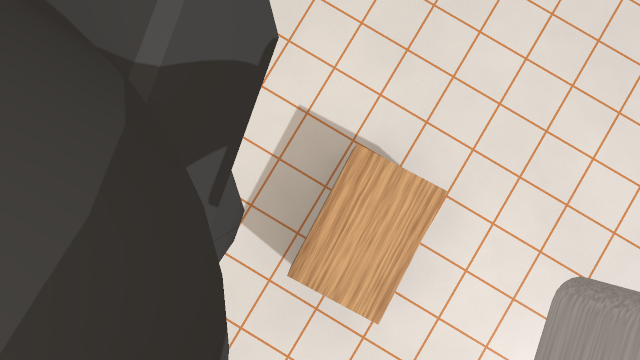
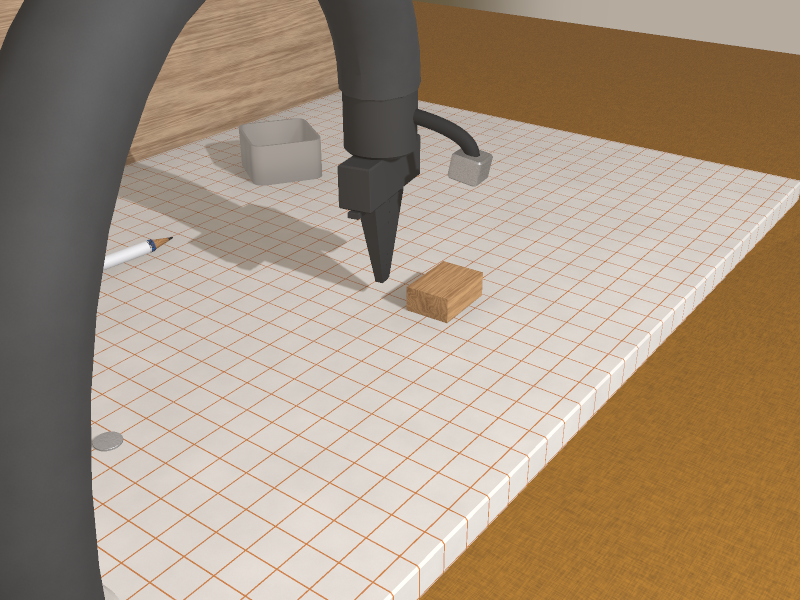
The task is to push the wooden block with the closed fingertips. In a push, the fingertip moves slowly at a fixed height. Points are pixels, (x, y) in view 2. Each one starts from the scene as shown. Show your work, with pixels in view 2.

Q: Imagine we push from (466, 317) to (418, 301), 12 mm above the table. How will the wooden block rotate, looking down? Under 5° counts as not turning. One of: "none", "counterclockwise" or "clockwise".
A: Center of mass: (445, 291)
Looking along the push, its line passes 31 mm left of the center of mass.
Pushing on the left turns it clockwise.
Answer: clockwise

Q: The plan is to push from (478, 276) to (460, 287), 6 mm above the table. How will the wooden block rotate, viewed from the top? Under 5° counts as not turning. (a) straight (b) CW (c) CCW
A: Center of mass: (445, 291)
Looking along the push, its line passes 1 mm right of the center of mass.
That leaves almost no lever to turn it.
Answer: a
